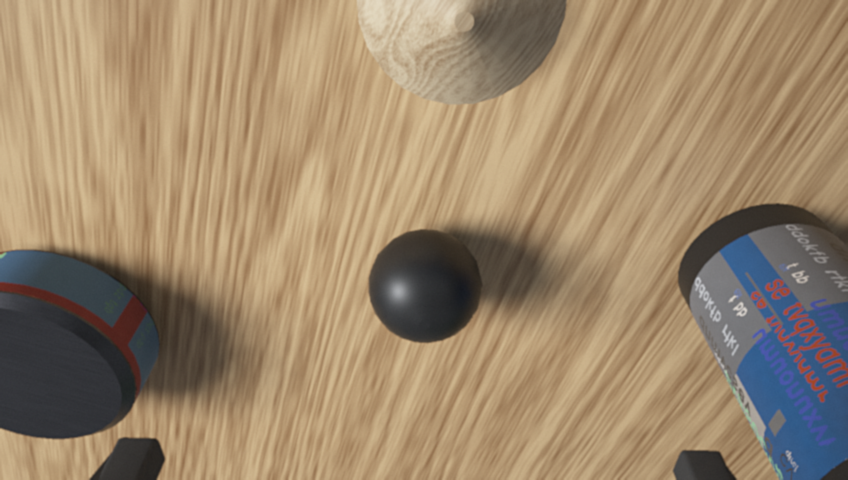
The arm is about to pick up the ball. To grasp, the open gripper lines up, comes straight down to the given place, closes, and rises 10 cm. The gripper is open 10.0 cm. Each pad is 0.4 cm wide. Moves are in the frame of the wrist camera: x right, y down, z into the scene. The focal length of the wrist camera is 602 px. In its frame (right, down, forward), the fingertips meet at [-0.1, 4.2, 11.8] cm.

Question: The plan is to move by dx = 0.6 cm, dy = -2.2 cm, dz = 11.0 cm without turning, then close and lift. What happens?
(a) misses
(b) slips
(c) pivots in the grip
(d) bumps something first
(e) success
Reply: e

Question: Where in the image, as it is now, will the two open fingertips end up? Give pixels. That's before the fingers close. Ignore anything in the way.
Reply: [305, 290] and [570, 296]

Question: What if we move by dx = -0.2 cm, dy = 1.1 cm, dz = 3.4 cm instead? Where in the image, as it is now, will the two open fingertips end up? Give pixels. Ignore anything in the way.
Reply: [212, 445] and [610, 454]

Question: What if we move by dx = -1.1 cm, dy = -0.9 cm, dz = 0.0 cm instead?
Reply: [106, 401] and [618, 413]

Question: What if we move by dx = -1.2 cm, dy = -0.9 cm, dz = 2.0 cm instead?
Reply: [149, 380] and [586, 390]

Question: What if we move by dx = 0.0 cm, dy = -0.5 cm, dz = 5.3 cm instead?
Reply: [244, 367] and [597, 375]

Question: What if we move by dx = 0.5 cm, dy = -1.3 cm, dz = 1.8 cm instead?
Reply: [222, 364] and [666, 374]

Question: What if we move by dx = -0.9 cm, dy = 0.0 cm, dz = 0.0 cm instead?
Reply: [119, 448] and [631, 459]
